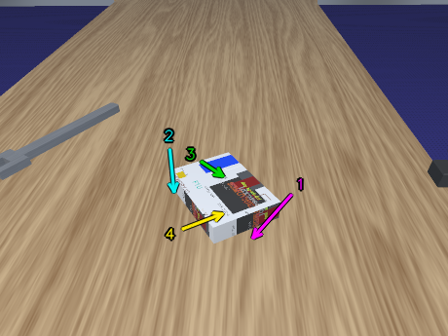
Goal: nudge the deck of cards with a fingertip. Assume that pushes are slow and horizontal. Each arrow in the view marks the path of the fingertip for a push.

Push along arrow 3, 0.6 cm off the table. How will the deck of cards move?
It slides, and turns clockwise by about 15° (seen from above).
